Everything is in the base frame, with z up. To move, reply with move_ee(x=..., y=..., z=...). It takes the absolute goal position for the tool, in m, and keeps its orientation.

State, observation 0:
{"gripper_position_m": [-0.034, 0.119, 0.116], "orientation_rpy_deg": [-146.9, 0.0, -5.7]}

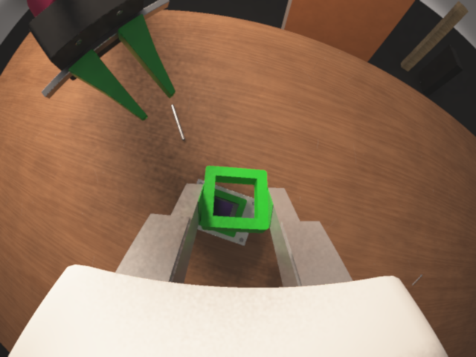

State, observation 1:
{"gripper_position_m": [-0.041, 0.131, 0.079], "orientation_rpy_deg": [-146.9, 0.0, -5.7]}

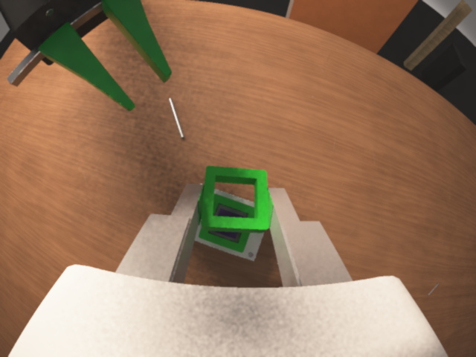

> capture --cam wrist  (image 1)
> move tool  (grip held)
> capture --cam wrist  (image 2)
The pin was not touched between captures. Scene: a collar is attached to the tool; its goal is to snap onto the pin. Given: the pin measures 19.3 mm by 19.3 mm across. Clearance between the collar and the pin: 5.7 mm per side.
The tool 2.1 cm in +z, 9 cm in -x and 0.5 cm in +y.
move_ee(x=-0.131, y=0.136, z=0.100)
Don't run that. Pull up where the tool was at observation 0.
[-0.034, 0.119, 0.116]
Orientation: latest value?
[-146.9, 0.0, -5.7]
